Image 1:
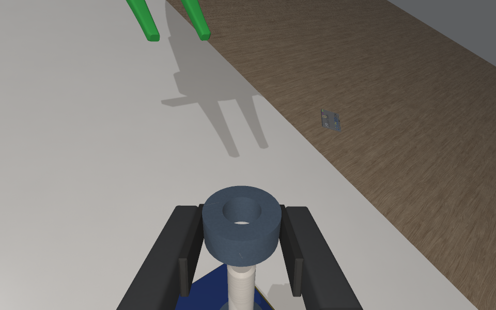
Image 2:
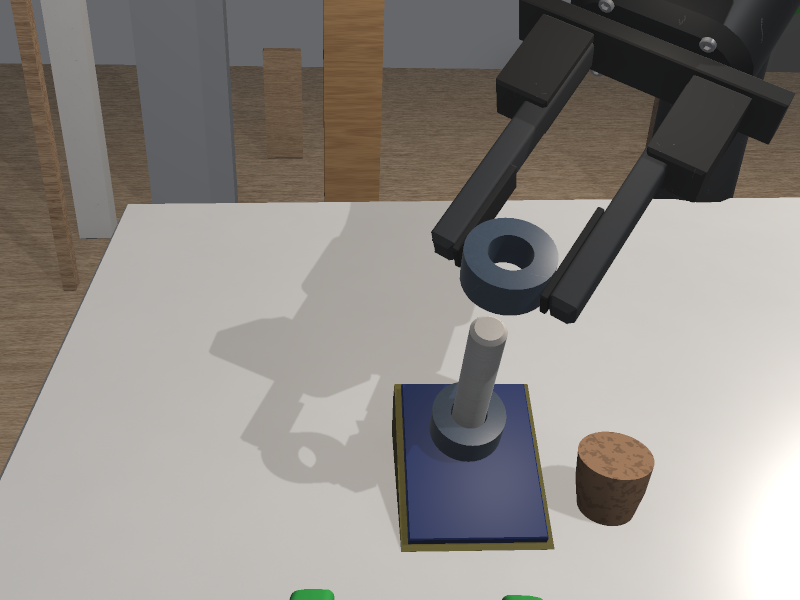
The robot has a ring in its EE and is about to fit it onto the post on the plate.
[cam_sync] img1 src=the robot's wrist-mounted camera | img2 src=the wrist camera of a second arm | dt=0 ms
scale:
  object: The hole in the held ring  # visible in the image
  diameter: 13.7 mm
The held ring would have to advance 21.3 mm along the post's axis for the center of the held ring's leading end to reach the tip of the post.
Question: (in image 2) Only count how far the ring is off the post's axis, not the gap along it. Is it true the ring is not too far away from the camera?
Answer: No

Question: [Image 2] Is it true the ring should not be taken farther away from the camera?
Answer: Yes

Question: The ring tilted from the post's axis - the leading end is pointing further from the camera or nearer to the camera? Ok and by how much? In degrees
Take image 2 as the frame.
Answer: Further, 2 degrees

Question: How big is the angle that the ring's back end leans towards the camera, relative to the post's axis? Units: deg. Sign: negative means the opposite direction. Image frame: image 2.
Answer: +2

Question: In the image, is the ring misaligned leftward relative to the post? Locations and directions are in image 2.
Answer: No

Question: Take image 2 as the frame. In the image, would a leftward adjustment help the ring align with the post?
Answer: Yes

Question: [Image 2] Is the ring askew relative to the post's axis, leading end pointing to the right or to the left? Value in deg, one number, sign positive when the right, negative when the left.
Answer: +1
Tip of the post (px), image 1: (241, 262)
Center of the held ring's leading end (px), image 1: (241, 235)
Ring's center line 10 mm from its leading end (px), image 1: (241, 215)
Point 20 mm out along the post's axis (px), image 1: (241, 230)
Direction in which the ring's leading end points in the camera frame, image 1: [-0.03, 0.86, 0.51]
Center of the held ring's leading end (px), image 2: (505, 279)
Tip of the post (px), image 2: (489, 328)
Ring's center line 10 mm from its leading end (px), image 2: (509, 258)
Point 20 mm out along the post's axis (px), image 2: (498, 288)
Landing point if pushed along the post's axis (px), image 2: (494, 322)
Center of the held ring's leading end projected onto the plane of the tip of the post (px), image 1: (241, 269)

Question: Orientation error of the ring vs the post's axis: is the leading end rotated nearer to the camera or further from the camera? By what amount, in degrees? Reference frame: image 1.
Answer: Nearer, 2 degrees

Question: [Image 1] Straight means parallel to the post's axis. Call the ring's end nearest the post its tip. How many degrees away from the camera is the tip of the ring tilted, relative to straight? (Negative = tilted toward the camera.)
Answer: -2°
